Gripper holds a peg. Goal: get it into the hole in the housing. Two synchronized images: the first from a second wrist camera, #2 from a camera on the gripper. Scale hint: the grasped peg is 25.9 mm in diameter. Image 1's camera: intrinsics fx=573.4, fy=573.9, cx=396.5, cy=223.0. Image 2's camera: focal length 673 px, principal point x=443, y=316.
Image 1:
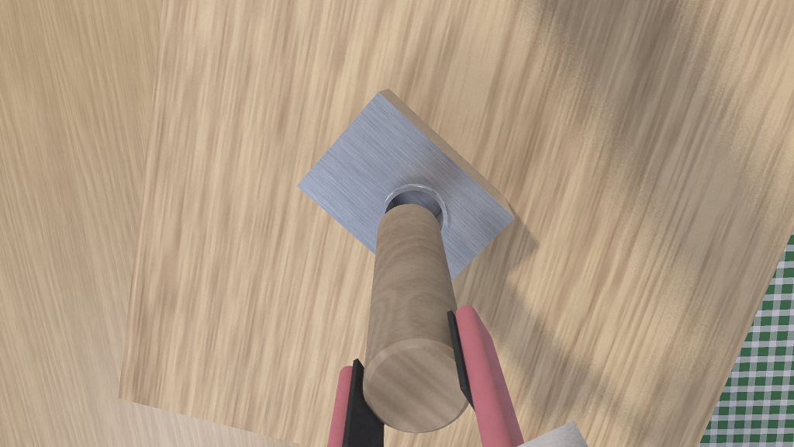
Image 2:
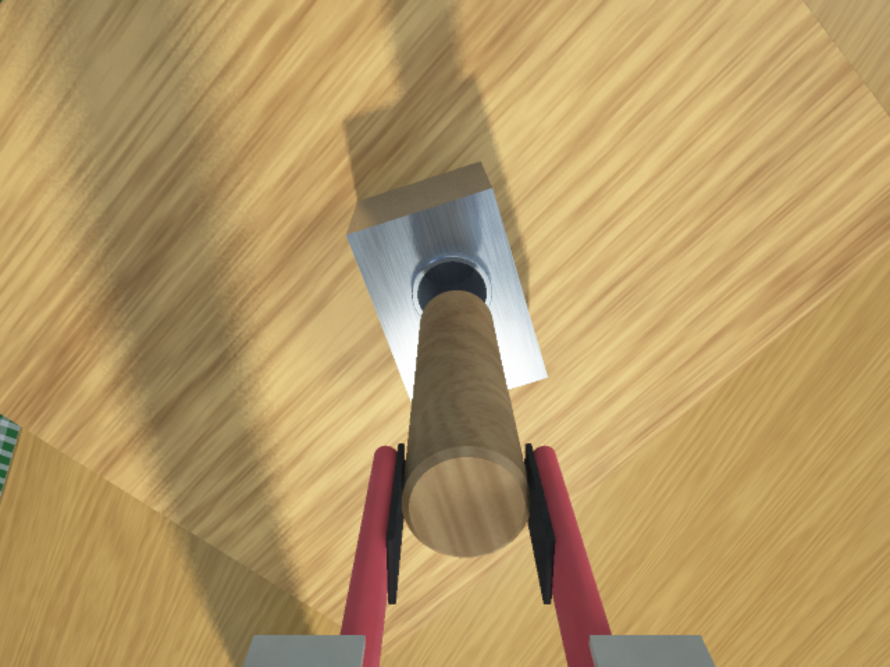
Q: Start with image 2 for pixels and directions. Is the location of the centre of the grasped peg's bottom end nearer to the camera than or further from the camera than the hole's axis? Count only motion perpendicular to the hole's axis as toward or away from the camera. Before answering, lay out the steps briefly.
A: Image 2: tip at x=456, y=324, hole at x=452, y=294
Image 1: tip at x=408, y=232, hole at x=413, y=219
Let g be the gap along the axis, d the offset away from image 2's camera, and s the offset to the right in image 2
s ≈ 0.2 mm
In image 2 it looks 10.6 mm out along the axis: 0.38 g + 0.93 d = 10.6
In image 1 it looks 5.9 mm out along the axis: 0.25 g - 0.66 d + 0.71 s = 5.9
Solving: g = 25.6 mm, d = 1.0 mm
So: further
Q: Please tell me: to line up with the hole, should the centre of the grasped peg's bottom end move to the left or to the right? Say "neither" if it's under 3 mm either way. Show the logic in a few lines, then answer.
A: Tip at x=456, y=324, hole at x=452, y=294
Gap along the axis ≈ 25.5 mm
Pushed straight in, it lands at x=453, y=297
Its miss has a component of 0.6 px to the right
Scale that way ≈ 2.59 px/mm
Offset = 0.6 / 2.59 = 0.2 mm
So: neither
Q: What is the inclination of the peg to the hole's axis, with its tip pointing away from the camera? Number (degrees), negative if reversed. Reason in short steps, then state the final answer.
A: If it were straight, the peg would be seen about 25° from end-on
It's seen about 19° from end-on
Its rear end leans 25 - 19 = 6° nearer to the camera, so its tip points further from the camera
So: +6
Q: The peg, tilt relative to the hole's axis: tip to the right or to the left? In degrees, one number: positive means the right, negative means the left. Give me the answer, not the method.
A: +1
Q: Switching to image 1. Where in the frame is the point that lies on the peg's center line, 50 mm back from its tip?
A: x=411, y=283
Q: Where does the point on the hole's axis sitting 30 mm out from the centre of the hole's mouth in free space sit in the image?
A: x=410, y=237
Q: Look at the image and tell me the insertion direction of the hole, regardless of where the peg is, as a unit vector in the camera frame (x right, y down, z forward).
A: [0.08, -0.26, 0.96]
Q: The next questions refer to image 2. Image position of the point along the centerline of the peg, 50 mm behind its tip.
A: x=459, y=382
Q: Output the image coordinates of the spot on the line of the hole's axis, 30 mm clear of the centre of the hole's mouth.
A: x=456, y=327
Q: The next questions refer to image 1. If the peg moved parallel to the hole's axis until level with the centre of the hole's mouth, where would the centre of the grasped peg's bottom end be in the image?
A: x=412, y=217
